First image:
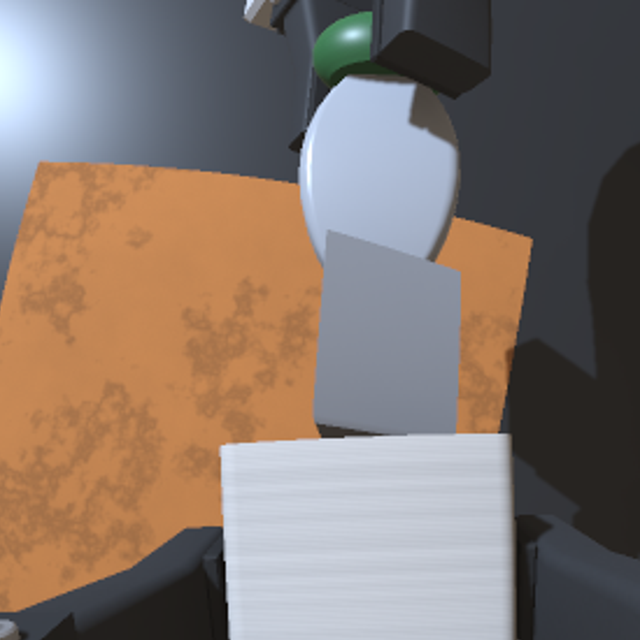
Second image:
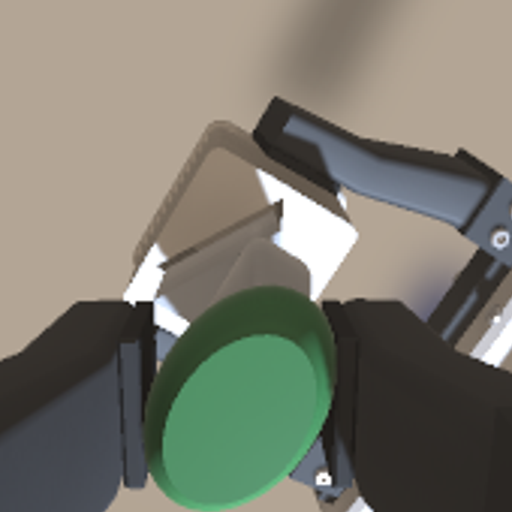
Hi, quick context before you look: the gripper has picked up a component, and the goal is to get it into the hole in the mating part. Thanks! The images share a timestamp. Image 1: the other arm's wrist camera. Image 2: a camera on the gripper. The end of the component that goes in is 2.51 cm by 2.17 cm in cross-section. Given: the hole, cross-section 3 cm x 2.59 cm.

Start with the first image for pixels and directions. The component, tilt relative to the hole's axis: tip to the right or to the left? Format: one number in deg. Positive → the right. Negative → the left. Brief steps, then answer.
Tip at [364, 440]
50 mm back along its center line: [380, 171]
If it were straight, that would be at [350, 162]
The difference has a component of 29.8 px to the right
At about 5.75 px/mm, that's 29.8 / 5.75 = 5.2 mm
Its rear end leans asin(5.2 / 50) = 6° that way, so its tip points to the left
Answer: -6
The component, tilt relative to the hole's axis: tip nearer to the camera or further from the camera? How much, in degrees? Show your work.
Tip at [364, 440]
50 mm back along its center line: [380, 171]
If it were straight, that would be at [350, 162]
The difference has a component of 8.3 px further from the camera
At about 2.72 px/mm, that's 8.3 / 2.72 = 3.1 mm
Its rear end leans asin(3.1 / 50) = 4° that way, so its tip points nearer to the camera
Answer: nearer, 4°
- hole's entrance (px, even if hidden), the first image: [366, 449]
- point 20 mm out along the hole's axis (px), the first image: [360, 327]
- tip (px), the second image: [236, 269]
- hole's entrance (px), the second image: [238, 267]
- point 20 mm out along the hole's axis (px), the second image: [239, 299]
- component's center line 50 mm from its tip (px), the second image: [237, 332]
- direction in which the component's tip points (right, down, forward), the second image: [0.06, -0.32, 0.95]
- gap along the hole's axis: 1.5 mm
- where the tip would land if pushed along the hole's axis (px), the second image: [236, 267]
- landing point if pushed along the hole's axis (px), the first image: [364, 449]
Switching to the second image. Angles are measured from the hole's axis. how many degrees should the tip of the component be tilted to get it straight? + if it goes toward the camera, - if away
+7°
